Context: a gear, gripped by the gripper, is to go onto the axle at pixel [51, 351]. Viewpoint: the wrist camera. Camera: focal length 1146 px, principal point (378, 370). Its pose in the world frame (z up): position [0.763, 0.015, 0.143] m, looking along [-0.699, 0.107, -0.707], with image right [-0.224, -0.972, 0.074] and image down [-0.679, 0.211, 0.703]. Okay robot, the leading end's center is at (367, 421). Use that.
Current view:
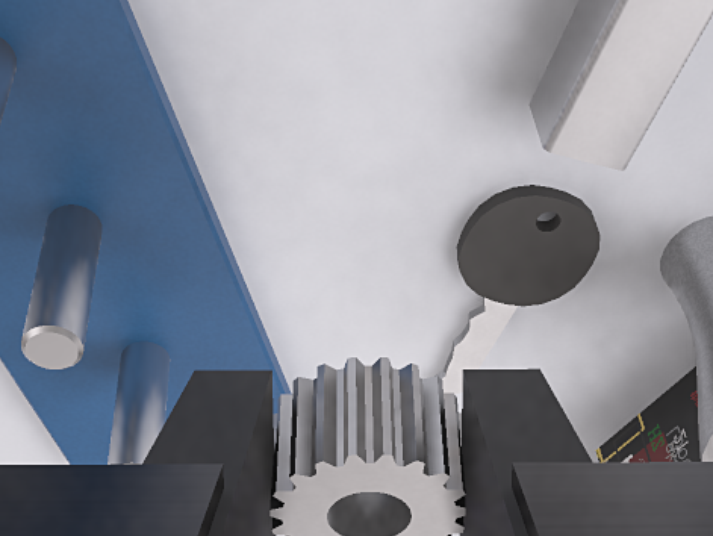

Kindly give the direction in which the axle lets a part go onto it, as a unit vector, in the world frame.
[0.00, 0.00, -1.00]
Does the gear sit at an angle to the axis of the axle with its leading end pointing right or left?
right
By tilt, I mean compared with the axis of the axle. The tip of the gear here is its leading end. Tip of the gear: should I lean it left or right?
Left.
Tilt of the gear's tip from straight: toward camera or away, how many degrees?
Toward, 3°
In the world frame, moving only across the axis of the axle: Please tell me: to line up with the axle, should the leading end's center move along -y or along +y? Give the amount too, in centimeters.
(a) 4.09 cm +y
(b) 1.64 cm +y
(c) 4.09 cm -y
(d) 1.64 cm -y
a
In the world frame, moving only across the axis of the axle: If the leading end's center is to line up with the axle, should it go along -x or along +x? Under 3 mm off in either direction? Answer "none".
+x
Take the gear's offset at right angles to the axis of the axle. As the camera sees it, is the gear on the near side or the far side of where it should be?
the near side
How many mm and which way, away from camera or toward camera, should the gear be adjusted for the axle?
8.7 mm away from the camera.
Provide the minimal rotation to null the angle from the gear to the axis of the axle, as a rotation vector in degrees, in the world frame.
[4, 2, 0]
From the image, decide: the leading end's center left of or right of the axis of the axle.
right
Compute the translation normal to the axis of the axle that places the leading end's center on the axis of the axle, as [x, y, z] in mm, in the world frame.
[6.4, 40.9, 0.0]
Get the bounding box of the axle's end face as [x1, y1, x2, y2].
[25, 332, 78, 369]
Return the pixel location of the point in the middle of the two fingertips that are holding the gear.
(367, 462)
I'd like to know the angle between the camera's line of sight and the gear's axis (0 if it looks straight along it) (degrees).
50 deg
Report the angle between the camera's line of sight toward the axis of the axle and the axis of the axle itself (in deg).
45 deg
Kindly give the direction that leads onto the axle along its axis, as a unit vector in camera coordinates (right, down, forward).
[-0.07, -0.70, 0.71]
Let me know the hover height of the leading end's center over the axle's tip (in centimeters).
1.86 cm
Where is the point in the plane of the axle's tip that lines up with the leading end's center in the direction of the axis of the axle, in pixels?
(358, 319)
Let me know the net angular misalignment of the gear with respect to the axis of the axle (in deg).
4 deg
